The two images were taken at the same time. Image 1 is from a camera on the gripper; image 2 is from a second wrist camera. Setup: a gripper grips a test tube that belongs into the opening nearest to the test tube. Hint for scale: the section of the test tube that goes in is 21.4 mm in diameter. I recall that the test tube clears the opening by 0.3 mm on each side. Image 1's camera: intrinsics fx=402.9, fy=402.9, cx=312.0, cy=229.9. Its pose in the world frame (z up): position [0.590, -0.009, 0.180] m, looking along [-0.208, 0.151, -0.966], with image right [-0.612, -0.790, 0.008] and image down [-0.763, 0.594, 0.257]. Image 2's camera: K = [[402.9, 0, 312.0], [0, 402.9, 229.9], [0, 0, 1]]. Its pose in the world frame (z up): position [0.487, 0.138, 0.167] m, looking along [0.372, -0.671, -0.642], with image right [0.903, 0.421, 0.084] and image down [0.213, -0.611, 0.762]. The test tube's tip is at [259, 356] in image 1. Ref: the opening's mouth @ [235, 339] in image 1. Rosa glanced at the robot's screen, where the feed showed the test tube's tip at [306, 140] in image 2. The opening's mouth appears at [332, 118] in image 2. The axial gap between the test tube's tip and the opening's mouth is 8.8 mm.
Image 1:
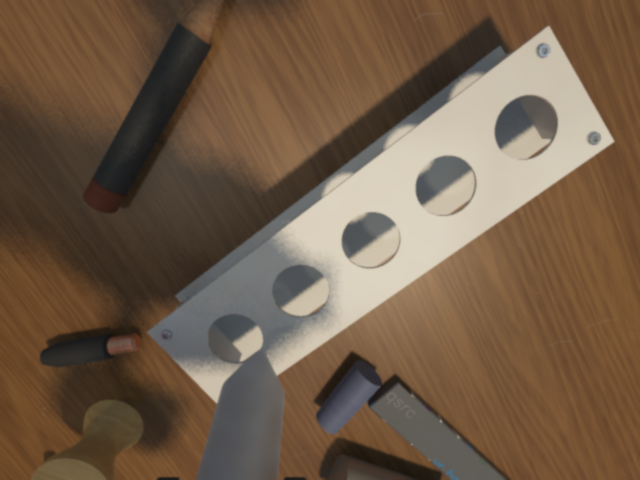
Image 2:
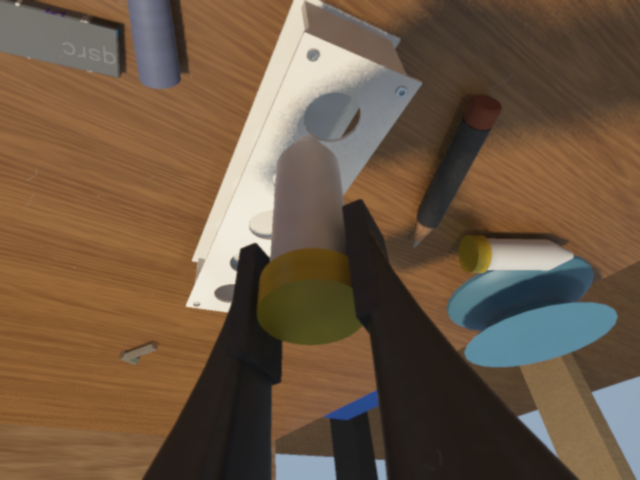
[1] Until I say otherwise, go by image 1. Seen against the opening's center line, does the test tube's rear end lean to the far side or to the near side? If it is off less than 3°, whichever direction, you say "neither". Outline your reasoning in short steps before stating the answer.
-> If it were straight, the test tube would be seen about 33° from end-on
It's seen about 41° from end-on
Its rear end leans 41 - 33 = 8° to the far side, so its tip points to the near side
=> far side
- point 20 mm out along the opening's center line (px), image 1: [224, 369]
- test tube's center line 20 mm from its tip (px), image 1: [252, 397]
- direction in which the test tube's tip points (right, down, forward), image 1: [0.00, -0.38, 0.92]
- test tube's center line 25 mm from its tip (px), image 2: [308, 180]
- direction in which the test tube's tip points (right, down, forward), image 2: [-0.03, -0.68, 0.73]
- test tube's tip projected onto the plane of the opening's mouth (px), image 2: [304, 126]
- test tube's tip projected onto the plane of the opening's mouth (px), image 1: [262, 344]
